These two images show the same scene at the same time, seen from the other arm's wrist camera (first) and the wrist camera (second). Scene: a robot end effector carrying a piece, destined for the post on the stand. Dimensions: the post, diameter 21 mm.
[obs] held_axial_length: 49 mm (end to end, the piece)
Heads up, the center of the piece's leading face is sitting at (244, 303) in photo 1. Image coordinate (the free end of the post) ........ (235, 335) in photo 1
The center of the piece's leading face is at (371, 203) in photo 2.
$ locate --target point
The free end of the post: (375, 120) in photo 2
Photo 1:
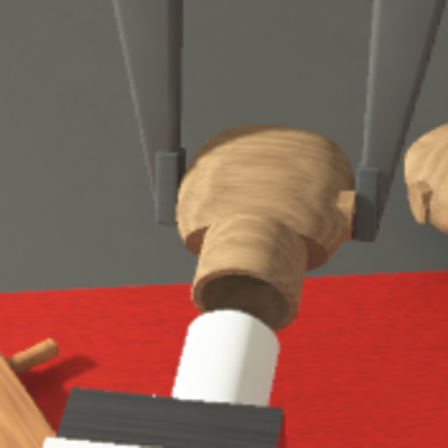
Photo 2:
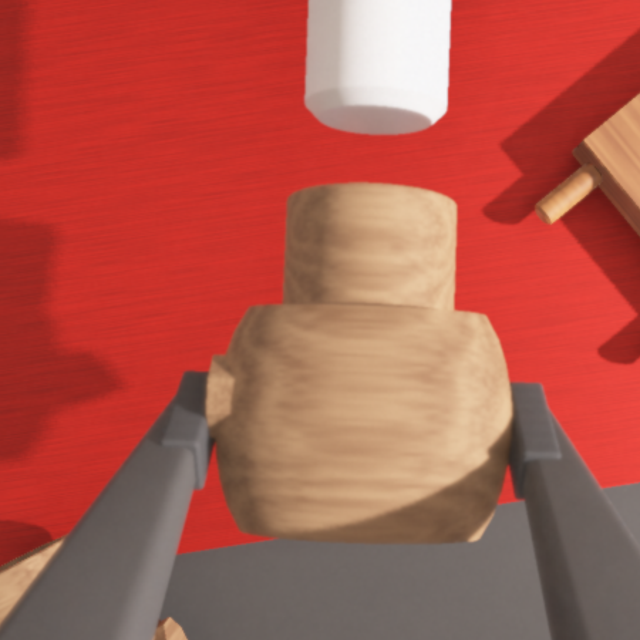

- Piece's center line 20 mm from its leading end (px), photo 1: (258, 238)
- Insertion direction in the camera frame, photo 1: [-0.15, 0.81, -0.56]
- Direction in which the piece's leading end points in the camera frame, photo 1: [-0.14, 0.85, -0.51]
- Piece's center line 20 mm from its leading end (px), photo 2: (367, 335)
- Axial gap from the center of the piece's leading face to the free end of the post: 12 mm
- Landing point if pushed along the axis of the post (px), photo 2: (374, 124)
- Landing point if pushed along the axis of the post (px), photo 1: (236, 341)

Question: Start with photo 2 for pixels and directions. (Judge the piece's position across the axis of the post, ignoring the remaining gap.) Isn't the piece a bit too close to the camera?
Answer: No

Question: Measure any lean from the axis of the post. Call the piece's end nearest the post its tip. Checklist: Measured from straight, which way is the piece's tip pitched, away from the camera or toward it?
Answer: The tip is pitched 3° away from the camera.

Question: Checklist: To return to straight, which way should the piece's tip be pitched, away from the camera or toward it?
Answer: The tip should be pitched 3° toward the camera.

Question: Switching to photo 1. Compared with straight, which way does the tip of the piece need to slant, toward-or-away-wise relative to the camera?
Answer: Toward the camera
